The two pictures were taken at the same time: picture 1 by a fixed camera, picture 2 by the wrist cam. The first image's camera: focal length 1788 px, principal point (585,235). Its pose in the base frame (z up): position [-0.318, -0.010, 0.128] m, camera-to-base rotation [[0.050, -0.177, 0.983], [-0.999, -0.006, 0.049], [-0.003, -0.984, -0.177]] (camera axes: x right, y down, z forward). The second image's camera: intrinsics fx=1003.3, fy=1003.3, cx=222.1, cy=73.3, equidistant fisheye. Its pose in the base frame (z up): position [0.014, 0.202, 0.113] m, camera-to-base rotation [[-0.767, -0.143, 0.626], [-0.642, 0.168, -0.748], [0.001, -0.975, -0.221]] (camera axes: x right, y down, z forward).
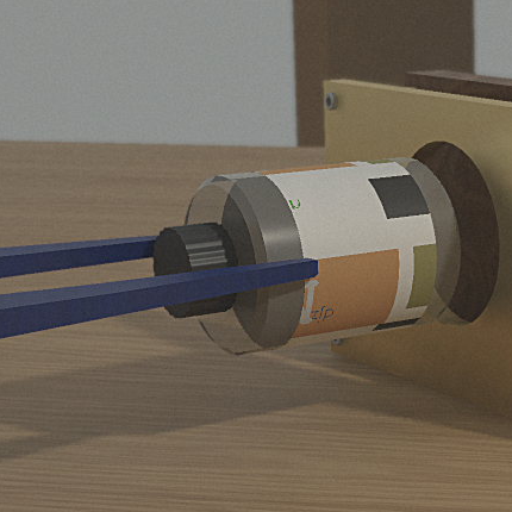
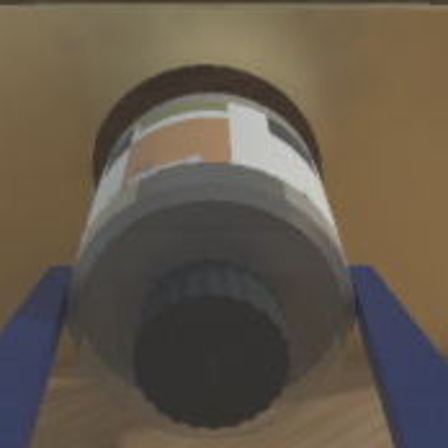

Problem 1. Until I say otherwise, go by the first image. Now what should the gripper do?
It's lined up and straight, so slide it straight in.
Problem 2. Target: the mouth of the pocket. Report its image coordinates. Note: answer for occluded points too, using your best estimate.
(445,234)
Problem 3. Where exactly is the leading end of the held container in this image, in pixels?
(418,240)
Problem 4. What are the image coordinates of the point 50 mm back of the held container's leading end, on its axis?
(244,263)
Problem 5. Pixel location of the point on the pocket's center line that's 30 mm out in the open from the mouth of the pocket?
(347,247)
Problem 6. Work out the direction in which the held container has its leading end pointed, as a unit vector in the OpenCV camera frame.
[0.79, -0.11, 0.60]
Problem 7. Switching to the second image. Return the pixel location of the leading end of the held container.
(210,196)
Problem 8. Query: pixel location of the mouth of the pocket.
(205,179)
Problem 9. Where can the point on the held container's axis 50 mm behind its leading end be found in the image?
(210,304)
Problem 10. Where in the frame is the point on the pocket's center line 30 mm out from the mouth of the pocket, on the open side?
(204,232)
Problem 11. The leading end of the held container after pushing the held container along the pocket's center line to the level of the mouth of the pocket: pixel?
(210,181)
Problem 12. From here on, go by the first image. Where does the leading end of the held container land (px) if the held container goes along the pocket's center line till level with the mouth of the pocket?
(447,236)
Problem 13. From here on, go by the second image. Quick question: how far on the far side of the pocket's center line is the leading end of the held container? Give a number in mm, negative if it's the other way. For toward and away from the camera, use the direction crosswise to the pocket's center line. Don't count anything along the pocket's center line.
+0.4
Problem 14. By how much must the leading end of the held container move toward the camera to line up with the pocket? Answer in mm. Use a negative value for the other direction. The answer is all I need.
+0.4
